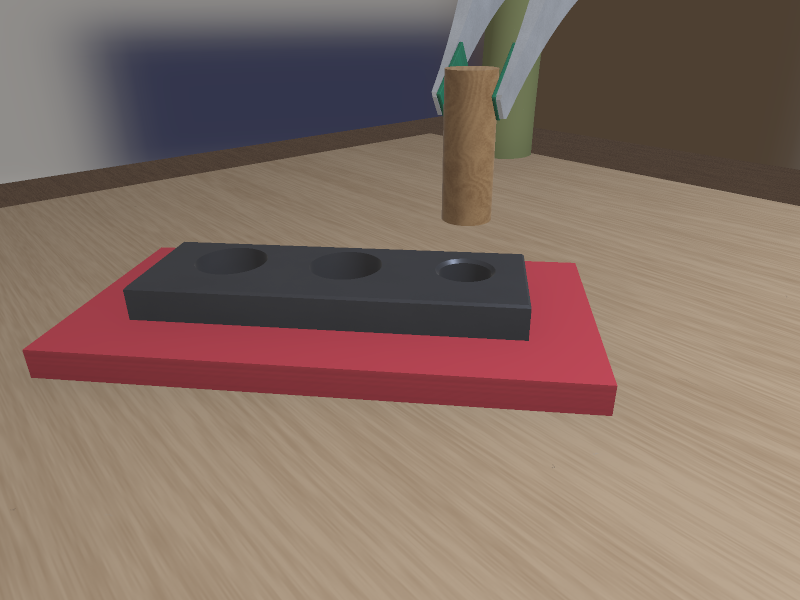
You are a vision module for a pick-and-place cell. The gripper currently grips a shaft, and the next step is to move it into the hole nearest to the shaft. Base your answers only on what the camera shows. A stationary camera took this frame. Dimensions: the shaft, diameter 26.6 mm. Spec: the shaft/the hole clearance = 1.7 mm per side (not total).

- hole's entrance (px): (465, 269)
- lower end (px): (466, 218)
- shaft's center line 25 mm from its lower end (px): (467, 172)
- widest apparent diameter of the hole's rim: 53 px
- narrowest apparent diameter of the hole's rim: 20 px
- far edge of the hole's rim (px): (465, 259)
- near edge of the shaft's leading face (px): (465, 226)
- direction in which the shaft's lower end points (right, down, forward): [0.01, 0.90, 0.43]
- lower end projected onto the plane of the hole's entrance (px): (464, 270)
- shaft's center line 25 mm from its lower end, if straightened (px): (467, 172)
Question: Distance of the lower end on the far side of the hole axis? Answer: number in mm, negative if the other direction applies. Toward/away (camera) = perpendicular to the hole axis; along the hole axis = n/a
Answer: -1.6
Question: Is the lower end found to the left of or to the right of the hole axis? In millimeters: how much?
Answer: 0.6 mm left
